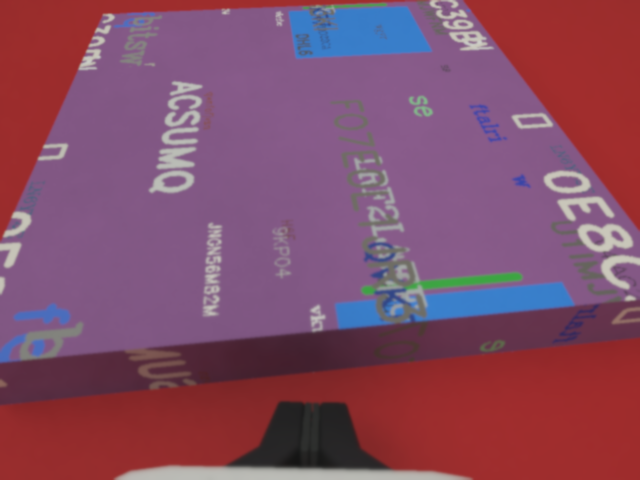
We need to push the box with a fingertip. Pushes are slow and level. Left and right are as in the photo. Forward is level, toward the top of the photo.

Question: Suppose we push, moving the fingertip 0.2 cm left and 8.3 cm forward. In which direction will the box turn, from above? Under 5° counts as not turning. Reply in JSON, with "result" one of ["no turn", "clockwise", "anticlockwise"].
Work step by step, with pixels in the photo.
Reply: The push goes from (312, 418) to (310, 209).
In the photo, it goes mostly up.
The center of mass is at (305, 136). Projected to the push's height, it's at (305, 144).
The push's line passes through the center of mass.
Pushing up, through the center of mass, slides it with almost no turn.
Answer: {"result": "no turn"}
